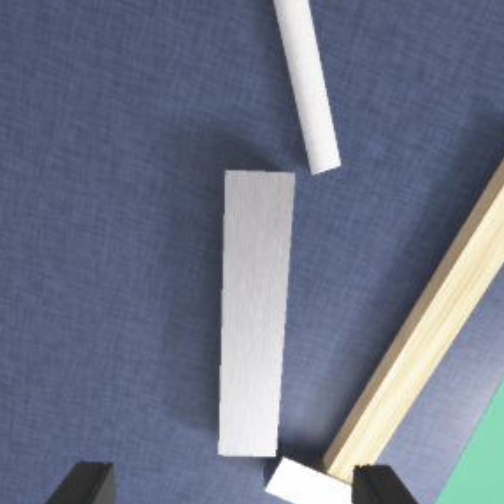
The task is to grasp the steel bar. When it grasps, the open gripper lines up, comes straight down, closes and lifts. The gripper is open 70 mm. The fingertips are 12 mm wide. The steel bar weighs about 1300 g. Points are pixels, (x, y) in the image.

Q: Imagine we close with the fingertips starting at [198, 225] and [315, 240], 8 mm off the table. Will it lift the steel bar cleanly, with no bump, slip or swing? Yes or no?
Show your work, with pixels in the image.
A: Way in: clear.
The fingers overlap it by 19 mm from their tips.
Width at the pads: 38 mm
Once gripped, the pads press on it about 5° from head-on.
Weight: about 1300 g
Center of mass: [252, 323], 53 mm horizontally from the middle of where it's gripped
That's more twist than the pads can resist.
Answer: No
